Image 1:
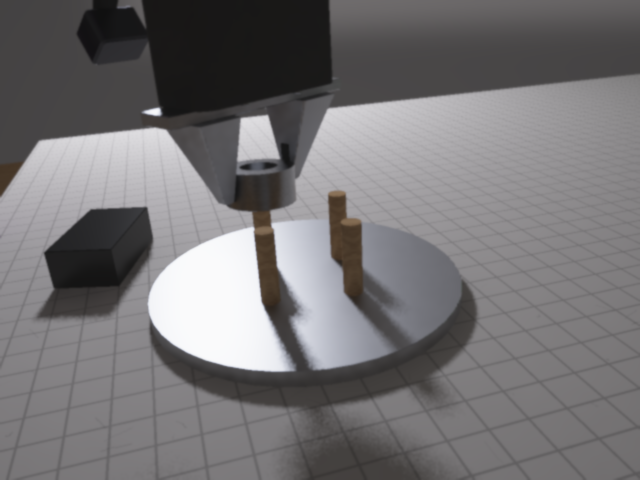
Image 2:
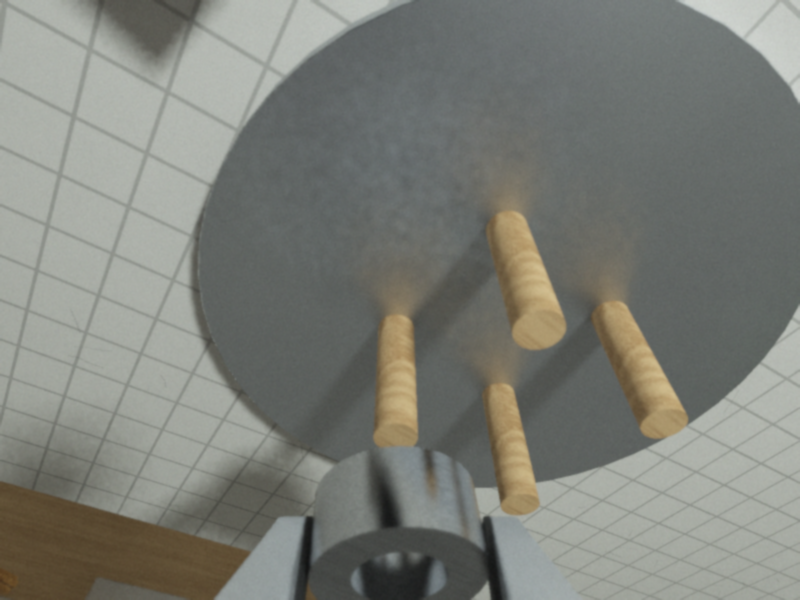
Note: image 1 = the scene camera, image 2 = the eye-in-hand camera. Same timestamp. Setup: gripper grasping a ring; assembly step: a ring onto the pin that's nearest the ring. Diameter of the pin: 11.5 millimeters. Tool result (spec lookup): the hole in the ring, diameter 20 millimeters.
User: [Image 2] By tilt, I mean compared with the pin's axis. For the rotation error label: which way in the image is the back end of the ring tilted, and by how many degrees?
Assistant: Right, 3.3°
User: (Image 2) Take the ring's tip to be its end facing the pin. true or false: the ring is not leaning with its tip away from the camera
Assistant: false
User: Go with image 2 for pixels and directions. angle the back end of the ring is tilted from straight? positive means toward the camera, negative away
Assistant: +2.4°
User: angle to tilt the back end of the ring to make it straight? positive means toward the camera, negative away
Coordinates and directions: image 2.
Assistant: -2.4°
